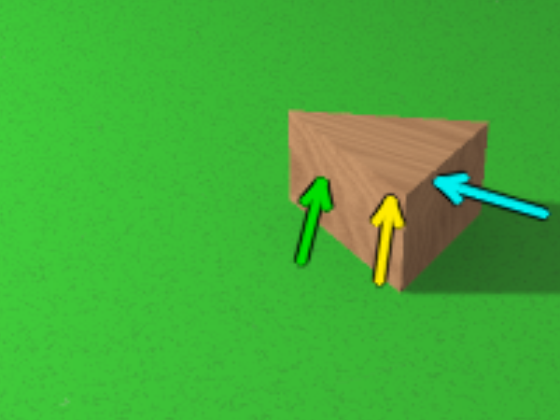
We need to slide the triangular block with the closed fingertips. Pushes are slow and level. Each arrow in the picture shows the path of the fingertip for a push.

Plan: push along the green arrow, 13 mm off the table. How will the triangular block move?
It slides, and turns clockwise by about 30° (seen from above).

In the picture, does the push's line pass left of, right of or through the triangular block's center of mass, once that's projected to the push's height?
Left of it

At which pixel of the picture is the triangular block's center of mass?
[391, 187]

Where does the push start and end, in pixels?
From [301, 261] to [321, 182]
